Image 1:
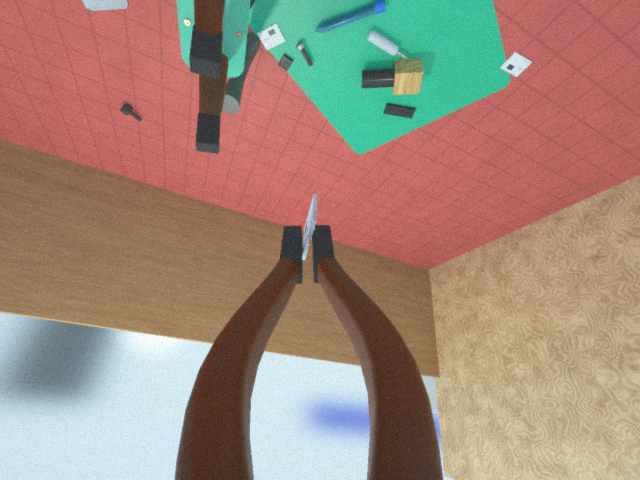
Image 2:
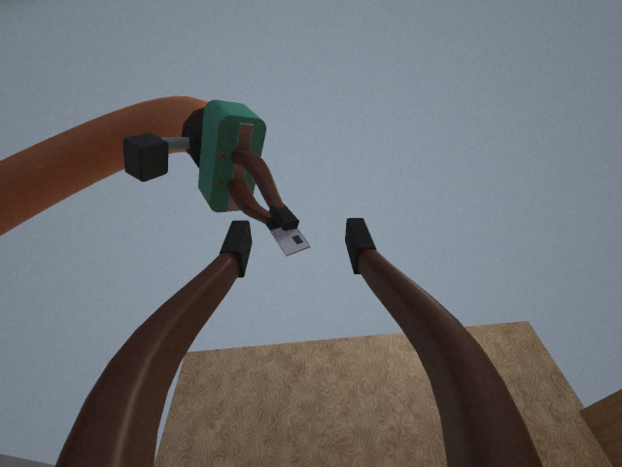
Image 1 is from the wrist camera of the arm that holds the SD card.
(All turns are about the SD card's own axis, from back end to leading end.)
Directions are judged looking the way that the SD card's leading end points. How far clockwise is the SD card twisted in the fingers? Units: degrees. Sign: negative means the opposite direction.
15
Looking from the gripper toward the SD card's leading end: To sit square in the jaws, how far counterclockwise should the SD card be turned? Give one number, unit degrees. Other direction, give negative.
15
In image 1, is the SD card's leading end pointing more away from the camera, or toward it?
away
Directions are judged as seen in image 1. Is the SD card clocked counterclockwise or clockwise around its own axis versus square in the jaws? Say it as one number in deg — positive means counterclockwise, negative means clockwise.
-15
